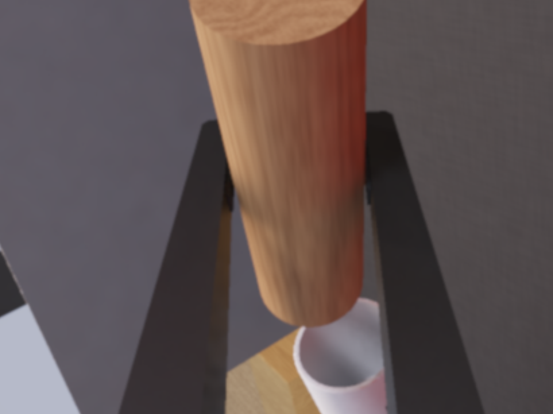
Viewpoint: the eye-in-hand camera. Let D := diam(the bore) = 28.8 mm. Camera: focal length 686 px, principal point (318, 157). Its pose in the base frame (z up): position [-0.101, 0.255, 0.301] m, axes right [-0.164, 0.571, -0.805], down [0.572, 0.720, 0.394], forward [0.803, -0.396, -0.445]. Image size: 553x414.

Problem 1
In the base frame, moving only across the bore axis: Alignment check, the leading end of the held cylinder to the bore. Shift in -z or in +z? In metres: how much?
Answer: -z, 0.001 m
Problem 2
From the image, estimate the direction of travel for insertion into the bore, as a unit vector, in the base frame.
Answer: [0.88, 0.43, -0.21]
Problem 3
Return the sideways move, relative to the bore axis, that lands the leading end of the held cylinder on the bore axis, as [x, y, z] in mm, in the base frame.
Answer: [-1.2, 2.1, -0.8]
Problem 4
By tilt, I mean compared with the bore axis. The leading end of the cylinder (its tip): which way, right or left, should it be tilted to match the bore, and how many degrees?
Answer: Right, 8°
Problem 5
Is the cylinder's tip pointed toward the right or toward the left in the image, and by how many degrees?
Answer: Toward the left, 8°
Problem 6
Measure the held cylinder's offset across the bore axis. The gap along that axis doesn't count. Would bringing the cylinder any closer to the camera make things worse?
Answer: No
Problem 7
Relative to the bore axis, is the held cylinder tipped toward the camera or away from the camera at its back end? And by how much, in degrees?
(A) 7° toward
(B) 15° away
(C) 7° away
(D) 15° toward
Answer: D
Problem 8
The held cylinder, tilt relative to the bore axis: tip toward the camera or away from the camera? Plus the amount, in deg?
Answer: away, 15°
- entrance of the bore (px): (345, 342)
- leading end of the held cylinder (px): (311, 278)
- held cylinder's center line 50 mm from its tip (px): (298, 165)
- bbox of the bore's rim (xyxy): [298, 301, 394, 387]
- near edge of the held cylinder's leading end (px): (329, 324)
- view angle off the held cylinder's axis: 28°
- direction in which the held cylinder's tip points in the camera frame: [0.05, 0.61, 0.79]
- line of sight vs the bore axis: 36°
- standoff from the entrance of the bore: 0.029 m
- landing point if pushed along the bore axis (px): (338, 339)
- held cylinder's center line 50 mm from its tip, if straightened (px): (247, 138)
